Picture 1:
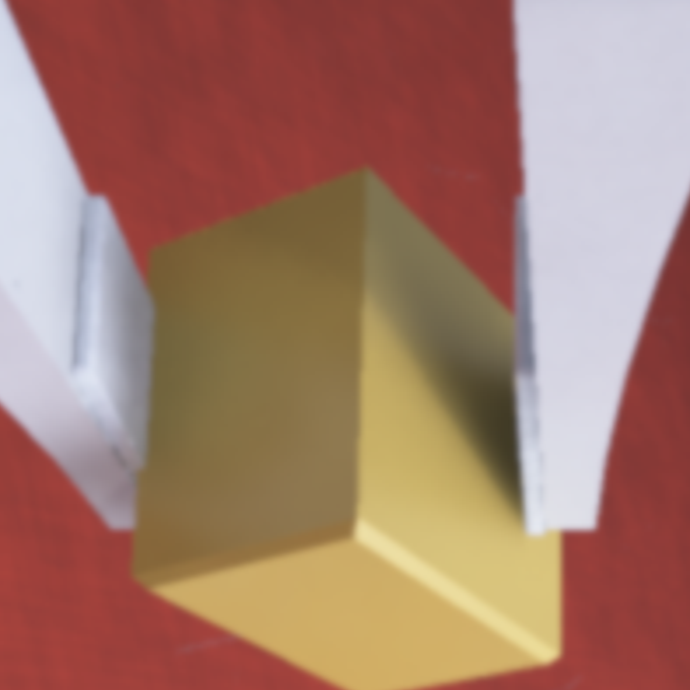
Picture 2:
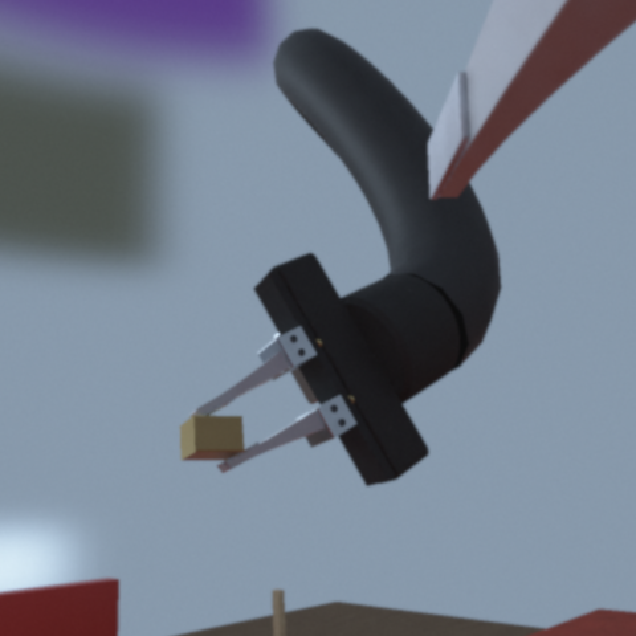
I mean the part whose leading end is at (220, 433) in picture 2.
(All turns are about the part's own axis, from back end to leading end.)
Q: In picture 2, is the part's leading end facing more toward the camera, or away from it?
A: Toward
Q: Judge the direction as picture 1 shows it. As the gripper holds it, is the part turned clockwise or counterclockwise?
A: Counterclockwise
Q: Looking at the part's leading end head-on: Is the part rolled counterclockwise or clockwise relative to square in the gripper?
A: Clockwise
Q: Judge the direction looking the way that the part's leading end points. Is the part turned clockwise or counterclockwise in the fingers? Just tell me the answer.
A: Counterclockwise
